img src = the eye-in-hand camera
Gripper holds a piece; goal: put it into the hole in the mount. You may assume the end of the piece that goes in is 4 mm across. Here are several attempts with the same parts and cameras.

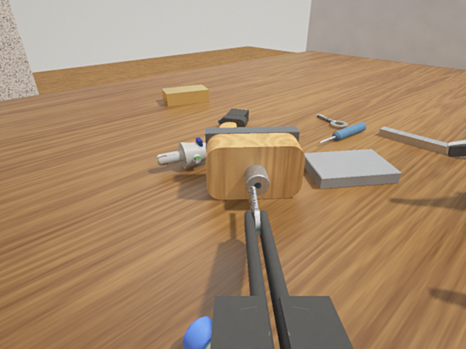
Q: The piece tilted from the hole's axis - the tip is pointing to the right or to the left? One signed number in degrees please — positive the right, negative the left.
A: 3

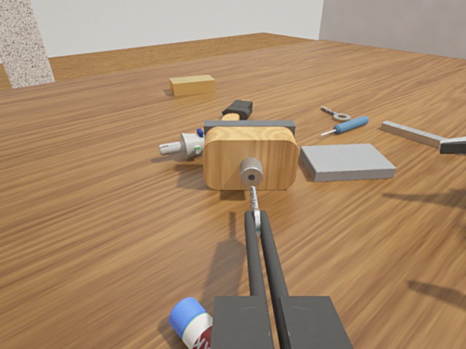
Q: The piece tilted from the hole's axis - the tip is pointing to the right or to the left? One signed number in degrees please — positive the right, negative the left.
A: 0
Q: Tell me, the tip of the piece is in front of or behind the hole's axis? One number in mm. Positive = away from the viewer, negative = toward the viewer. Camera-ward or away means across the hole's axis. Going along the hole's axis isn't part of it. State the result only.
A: 0.0

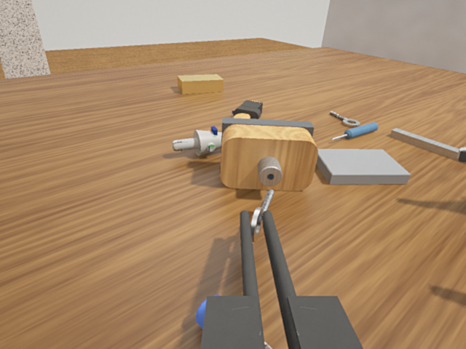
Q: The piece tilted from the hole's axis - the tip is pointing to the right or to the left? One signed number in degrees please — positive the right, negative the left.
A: 18
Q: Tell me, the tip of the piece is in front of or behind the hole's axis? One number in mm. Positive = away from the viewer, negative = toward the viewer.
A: 2.6

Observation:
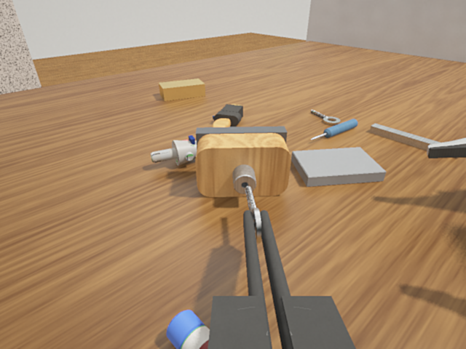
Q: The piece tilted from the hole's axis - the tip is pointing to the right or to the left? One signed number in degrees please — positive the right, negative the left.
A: -2
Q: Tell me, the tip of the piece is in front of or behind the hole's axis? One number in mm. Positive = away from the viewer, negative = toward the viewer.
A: -4.0

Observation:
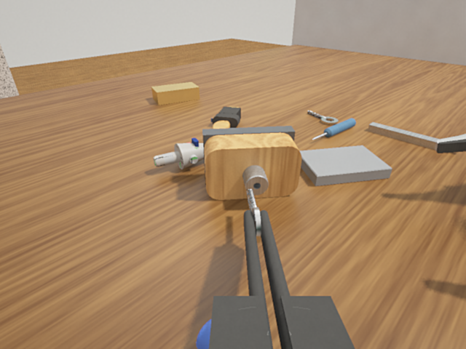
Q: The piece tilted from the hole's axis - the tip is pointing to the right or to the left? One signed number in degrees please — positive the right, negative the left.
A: 2
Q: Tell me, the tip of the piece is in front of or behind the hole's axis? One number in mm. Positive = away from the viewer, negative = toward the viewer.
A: -1.7

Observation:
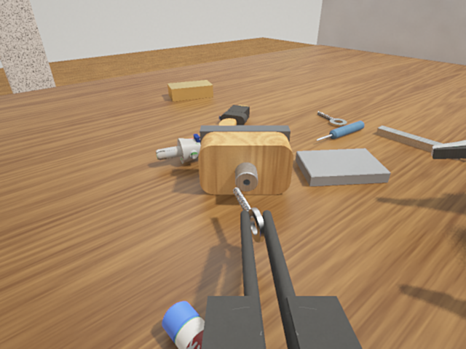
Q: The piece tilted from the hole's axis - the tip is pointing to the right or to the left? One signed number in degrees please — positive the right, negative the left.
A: -17
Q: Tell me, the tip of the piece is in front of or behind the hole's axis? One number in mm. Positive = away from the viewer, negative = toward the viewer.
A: -3.4

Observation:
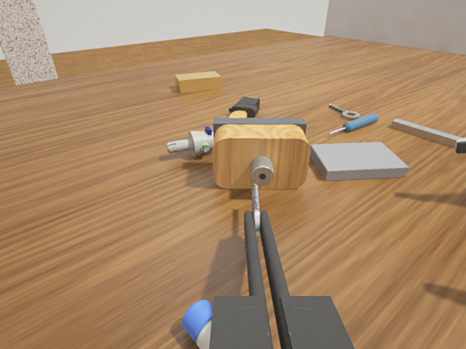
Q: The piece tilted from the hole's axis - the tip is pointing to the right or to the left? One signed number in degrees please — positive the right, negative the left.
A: 2
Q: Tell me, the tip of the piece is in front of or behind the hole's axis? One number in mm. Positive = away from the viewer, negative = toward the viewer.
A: 0.1

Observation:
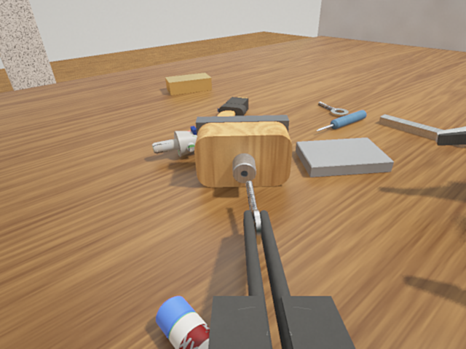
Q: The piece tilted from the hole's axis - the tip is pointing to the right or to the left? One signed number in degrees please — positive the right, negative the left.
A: -3
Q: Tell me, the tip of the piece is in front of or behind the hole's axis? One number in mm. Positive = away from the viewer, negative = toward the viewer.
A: -0.1
